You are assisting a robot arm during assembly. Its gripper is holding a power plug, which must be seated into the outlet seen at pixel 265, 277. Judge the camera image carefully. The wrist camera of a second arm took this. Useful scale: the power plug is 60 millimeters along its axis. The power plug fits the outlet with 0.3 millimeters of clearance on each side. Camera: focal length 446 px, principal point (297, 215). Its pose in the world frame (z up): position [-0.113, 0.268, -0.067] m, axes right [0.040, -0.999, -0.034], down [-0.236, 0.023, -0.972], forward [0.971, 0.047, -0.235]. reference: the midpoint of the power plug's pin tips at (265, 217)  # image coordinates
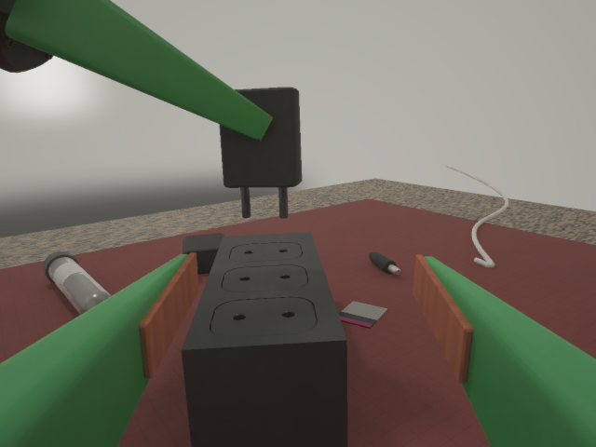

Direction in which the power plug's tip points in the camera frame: [0.04, 0.98, 0.20]
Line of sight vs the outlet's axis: 69°
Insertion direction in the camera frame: [0.03, 0.97, 0.23]
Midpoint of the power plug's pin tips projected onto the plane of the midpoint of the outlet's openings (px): (267, 267)
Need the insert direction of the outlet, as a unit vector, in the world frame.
[0.00, 0.00, -1.00]
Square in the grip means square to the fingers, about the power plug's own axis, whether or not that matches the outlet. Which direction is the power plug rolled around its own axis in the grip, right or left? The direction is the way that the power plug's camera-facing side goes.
Left
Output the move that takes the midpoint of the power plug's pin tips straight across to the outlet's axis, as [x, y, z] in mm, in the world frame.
[-14.3, -0.3, 0.0]
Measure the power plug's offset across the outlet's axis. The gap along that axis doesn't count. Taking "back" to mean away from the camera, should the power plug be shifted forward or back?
forward
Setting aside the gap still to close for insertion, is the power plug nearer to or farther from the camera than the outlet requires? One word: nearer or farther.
farther
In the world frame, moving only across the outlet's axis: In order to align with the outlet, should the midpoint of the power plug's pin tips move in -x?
Yes
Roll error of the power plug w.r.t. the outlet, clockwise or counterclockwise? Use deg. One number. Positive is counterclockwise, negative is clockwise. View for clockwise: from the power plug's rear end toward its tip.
-15
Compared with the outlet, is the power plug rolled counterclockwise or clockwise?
Clockwise
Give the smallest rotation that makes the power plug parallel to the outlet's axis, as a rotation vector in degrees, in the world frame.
[0, -2, 0]
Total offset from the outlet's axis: 14.3 mm
